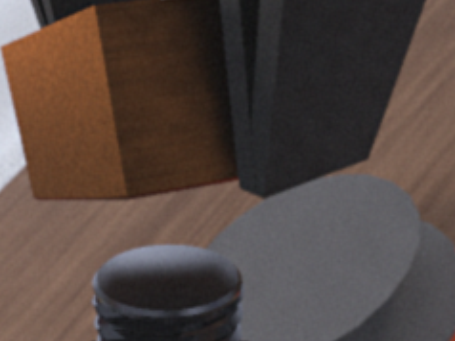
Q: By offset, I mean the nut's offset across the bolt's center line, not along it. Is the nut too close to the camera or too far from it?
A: Too far
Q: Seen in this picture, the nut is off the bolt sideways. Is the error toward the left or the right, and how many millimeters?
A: Toward the right, 1.8 mm
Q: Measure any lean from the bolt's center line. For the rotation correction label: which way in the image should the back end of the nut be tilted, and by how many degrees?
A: Right, 8°
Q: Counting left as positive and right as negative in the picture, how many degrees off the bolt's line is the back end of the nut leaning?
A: 8°
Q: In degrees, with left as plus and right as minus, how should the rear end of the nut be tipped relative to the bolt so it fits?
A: -8°
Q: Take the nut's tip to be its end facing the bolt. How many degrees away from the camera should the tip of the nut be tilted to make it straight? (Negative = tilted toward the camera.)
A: 13°
